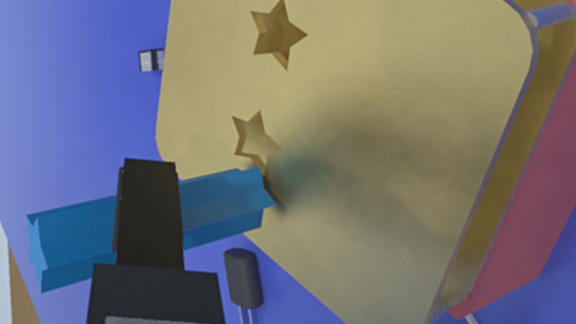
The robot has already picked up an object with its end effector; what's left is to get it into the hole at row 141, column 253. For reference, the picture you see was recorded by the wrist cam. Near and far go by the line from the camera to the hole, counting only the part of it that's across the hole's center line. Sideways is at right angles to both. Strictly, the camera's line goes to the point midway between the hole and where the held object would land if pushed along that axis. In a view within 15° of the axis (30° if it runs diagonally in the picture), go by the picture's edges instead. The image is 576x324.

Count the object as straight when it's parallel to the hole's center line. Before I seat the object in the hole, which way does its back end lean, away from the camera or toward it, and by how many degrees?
Away from the camera, by 4 degrees.
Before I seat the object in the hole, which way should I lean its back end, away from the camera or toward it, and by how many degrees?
Toward the camera, by 4 degrees.
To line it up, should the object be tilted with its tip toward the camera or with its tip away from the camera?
Tilt it 4° with its tip away from the camera.
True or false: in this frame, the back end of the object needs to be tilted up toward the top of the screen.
False
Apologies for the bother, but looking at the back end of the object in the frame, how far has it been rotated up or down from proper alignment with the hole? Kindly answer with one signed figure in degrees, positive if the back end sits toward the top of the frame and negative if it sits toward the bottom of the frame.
+7°
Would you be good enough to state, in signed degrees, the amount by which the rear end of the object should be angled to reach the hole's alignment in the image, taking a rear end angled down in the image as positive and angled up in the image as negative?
+7°
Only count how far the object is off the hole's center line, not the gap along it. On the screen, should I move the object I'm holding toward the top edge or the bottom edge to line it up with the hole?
top
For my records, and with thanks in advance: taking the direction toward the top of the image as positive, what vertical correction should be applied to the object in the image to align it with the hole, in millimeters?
+18.8 mm
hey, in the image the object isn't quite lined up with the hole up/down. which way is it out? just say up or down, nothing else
down
